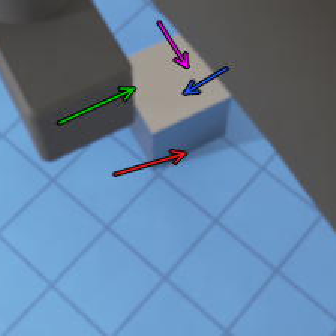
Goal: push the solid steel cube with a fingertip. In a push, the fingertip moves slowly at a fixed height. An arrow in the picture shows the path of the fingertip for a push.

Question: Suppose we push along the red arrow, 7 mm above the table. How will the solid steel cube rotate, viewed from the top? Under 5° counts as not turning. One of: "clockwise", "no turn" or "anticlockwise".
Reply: anticlockwise
